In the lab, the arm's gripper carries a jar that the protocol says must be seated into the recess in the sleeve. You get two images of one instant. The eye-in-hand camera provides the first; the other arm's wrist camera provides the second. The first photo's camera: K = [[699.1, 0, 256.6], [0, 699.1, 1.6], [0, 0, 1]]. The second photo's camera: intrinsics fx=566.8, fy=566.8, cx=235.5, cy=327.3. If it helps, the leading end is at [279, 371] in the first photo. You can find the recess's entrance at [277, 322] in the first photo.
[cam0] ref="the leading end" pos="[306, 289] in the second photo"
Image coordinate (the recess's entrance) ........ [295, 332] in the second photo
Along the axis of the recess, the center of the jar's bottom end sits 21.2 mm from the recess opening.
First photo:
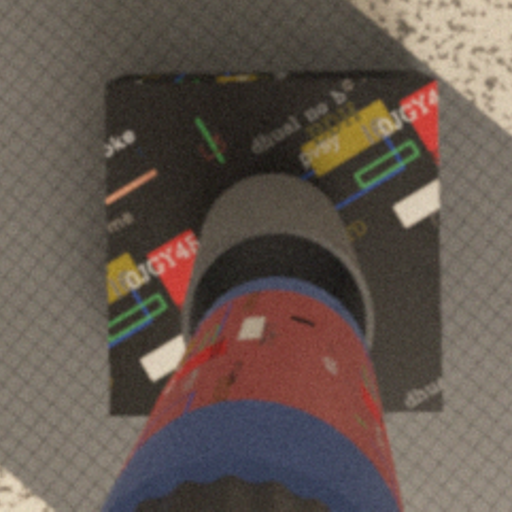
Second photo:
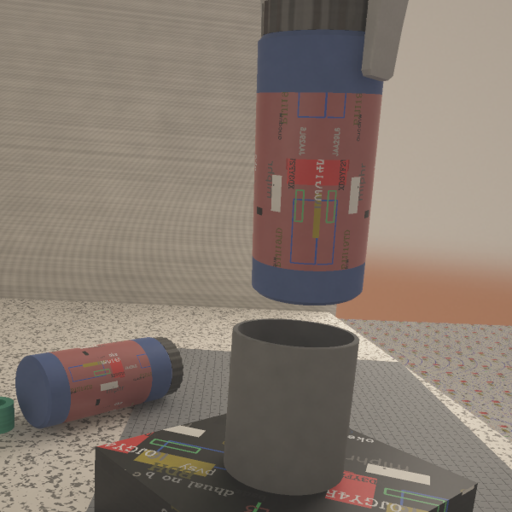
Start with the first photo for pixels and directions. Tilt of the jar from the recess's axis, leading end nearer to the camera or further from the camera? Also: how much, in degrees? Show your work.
If it were straight, the jar would be seen about 27° from end-on
It's seen about 20° from end-on
Its tail end leans 27 - 20 = 7° nearer to the camera, so its leading end points further from the camera
Final answer: 7° further

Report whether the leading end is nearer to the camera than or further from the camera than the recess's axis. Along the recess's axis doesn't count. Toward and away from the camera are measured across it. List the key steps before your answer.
The first photo: leading end at [279, 371], recess at [277, 322]
The second photo: leading end at [306, 289], recess at [295, 332]
Let g be the gap along the axis, d the offset away from the first photo's camera, and s the offset to the right in the first photo
s ≈ -0.3 mm
In the first photo it looks 13.0 mm out along the axis: 0.41 g + 0.91 d = 13.0
In the second photo it looks 21.5 mm out along the axis: 0.98 g + 0.17 d + 0.14 s = 21.5
Solving: g = 21.2 mm, d = 4.8 mm
Final answer: Further

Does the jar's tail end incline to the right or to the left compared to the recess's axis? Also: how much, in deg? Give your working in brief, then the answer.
Leading end at [279, 371]
50 mm back along its center line: [267, 457]
If it were straight, that would be at [285, 490]
The difference has a component of 16.3 px to the left
At about 4.55 px/mm, that's 16.3 / 4.55 = 3.6 mm
Its tail end leans asin(3.6 / 50) = 4° that way, so its leading end points to the right
Final answer: 4° left
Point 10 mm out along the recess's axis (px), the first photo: [278, 337]
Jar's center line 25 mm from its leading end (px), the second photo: [309, 238]
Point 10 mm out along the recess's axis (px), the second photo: [297, 312]
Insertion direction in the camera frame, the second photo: [-0.07, 0.97, 0.22]
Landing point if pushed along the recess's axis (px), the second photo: [302, 331]
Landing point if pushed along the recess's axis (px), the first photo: [277, 337]
